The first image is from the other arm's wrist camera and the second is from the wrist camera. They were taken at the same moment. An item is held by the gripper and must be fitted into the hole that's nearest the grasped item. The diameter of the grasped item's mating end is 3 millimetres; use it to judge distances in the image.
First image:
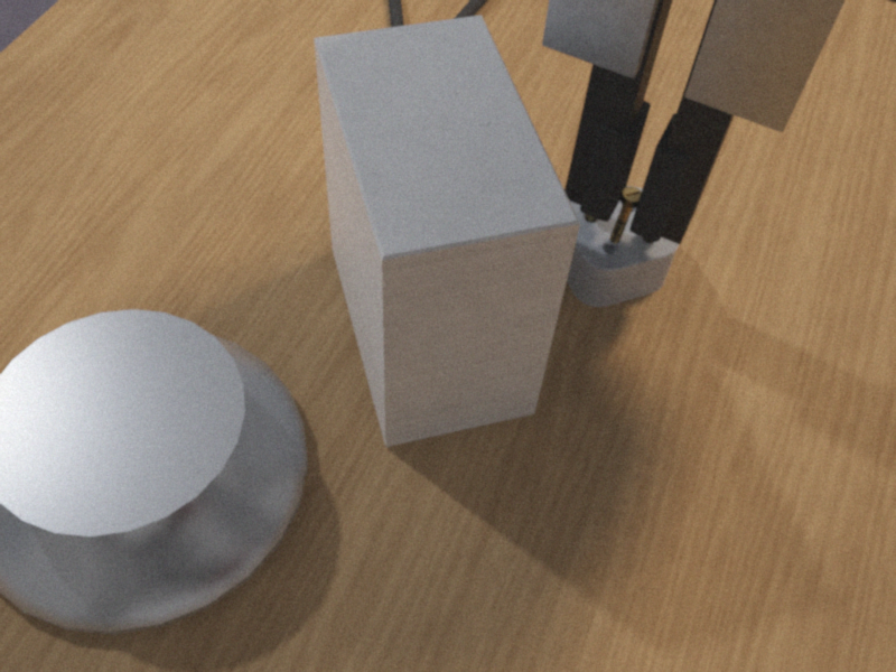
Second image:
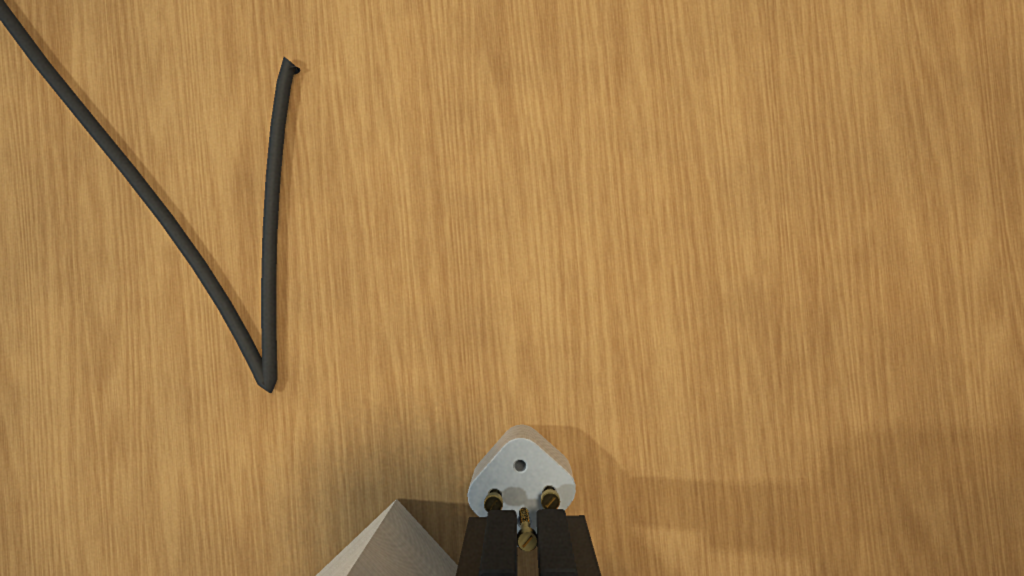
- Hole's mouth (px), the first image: (610, 247)
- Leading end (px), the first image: (614, 239)
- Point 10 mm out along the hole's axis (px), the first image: (617, 223)
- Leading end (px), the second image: (523, 511)
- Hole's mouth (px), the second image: (524, 521)
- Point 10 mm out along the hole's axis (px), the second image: (523, 537)
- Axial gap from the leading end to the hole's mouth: 0.2 mm
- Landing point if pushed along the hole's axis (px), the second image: (523, 511)
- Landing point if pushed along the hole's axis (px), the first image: (614, 240)
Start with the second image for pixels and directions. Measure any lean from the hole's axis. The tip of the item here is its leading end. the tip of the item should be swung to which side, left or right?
right
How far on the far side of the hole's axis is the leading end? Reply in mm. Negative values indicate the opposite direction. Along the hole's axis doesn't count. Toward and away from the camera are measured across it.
-3.0
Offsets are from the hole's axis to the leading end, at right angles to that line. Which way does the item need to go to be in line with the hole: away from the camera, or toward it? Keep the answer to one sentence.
It needs to go away from the camera.
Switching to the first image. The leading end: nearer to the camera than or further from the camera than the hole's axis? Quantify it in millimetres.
3.0 mm further
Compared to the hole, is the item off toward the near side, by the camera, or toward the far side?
Toward the far side, 3.0 mm.
